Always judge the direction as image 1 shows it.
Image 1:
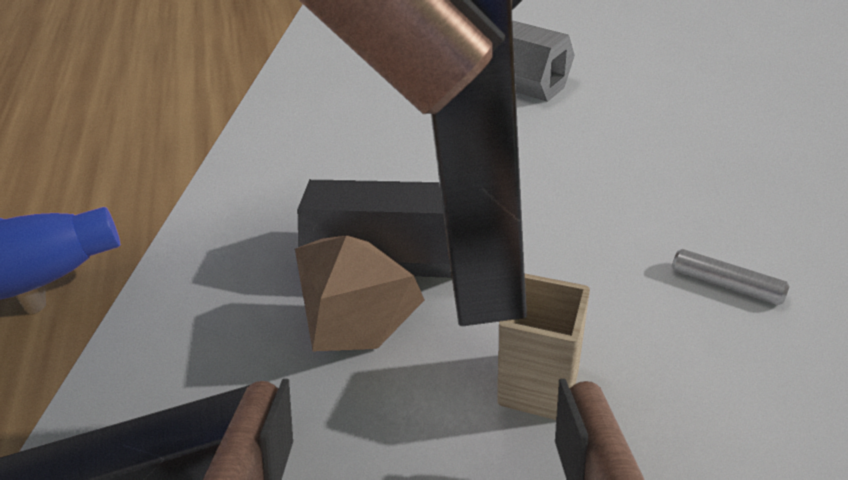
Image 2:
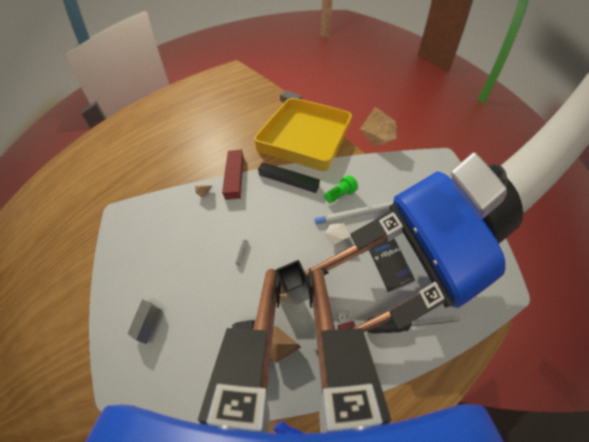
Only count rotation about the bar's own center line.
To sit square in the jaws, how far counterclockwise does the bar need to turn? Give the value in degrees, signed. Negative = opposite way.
-24

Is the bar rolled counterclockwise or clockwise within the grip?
Counterclockwise
